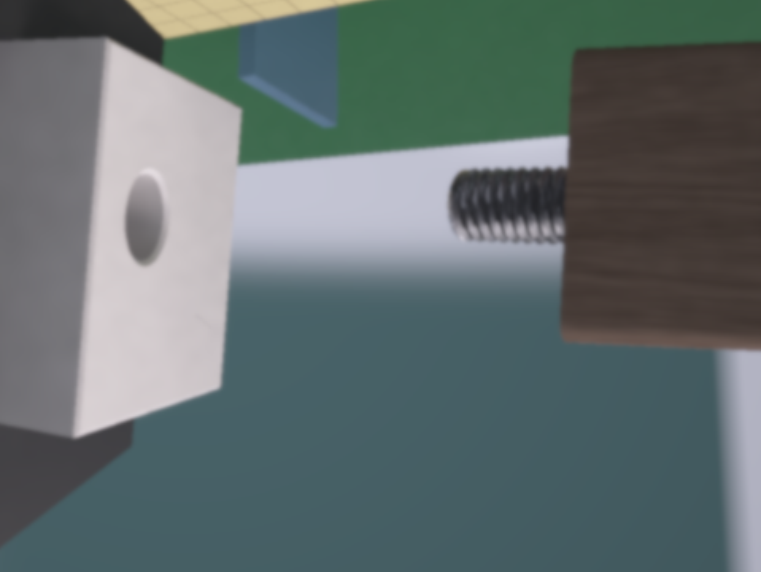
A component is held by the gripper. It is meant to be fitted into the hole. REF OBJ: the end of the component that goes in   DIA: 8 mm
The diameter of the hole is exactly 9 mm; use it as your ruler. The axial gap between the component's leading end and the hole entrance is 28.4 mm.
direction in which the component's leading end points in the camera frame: [-0.72, -0.01, 0.69]

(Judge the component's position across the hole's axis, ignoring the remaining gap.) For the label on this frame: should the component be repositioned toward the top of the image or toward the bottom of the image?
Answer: Bottom

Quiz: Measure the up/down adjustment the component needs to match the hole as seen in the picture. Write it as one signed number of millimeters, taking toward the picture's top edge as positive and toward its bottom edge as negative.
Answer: -3.2 mm
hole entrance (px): [148, 217]
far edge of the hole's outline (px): [167, 218]
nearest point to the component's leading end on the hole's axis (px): [437, 236]

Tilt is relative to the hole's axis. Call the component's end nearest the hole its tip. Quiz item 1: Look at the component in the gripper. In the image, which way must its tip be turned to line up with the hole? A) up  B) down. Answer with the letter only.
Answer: A

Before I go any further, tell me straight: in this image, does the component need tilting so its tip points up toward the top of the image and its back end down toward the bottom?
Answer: Yes

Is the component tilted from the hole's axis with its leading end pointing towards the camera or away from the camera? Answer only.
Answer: away

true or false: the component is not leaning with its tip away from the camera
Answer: false
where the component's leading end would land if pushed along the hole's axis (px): [219, 192]
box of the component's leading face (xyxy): [446, 169, 478, 240]

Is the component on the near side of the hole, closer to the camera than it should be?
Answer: No

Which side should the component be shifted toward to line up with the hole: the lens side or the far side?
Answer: the lens side
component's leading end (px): [463, 204]
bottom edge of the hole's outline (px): [145, 261]
